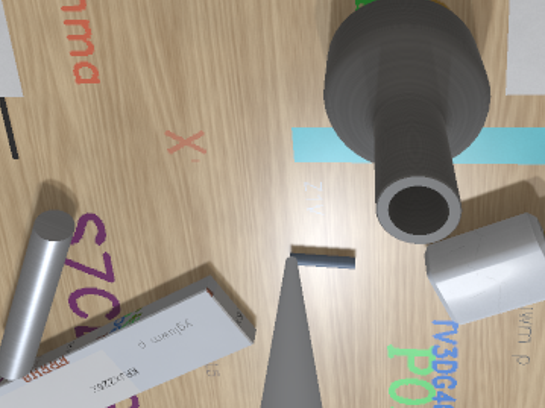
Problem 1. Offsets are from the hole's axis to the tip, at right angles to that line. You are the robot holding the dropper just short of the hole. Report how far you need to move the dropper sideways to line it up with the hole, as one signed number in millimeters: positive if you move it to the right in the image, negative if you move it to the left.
+28 mm
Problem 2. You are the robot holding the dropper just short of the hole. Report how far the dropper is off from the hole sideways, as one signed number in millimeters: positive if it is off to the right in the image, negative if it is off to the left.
-28 mm
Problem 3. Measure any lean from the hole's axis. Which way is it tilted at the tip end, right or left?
left
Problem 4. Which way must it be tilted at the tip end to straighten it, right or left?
right
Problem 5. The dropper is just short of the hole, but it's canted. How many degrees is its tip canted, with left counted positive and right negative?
+6°
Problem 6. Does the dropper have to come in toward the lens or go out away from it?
out
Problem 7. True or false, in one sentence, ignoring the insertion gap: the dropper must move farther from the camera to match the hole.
True, it must move farther from the camera.
